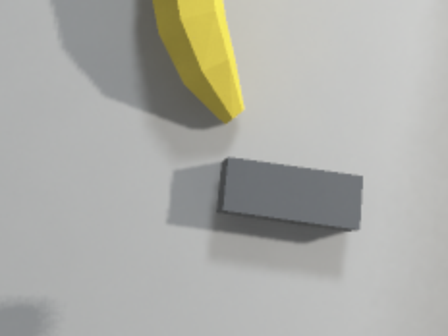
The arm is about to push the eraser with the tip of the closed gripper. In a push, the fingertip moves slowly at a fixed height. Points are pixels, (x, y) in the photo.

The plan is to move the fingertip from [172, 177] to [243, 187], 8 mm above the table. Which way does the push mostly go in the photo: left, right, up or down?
right

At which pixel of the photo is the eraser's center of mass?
[288, 194]

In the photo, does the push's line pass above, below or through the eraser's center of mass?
Through it

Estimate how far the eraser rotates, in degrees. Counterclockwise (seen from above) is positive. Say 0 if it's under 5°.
0
